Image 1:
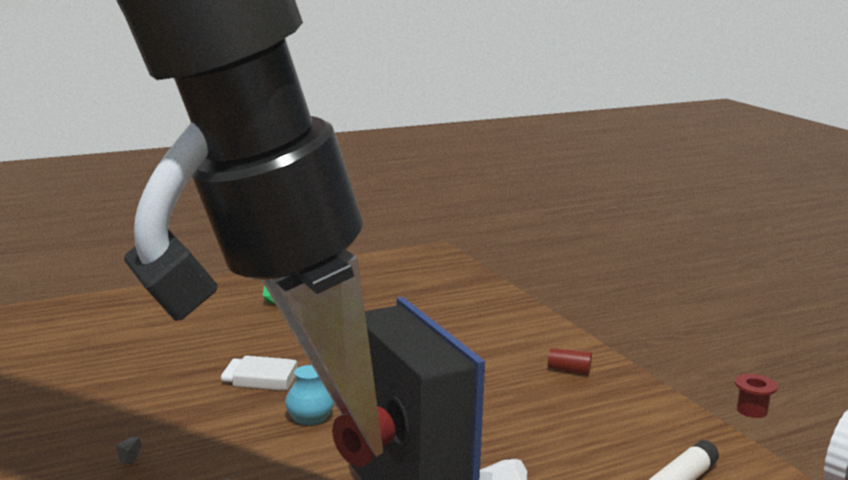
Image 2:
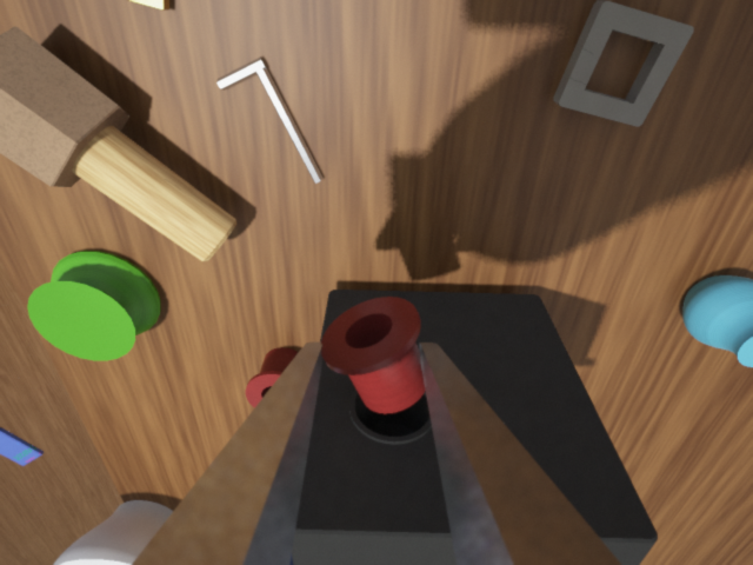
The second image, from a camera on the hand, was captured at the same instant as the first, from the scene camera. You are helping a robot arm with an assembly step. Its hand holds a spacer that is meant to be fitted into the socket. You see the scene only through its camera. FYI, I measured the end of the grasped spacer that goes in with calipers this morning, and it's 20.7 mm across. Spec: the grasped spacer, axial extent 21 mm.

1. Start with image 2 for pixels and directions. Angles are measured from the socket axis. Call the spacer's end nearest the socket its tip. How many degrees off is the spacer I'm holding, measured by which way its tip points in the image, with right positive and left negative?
21°
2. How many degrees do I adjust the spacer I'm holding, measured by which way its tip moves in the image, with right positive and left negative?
-21°
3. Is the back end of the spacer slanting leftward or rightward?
It slants leftward.
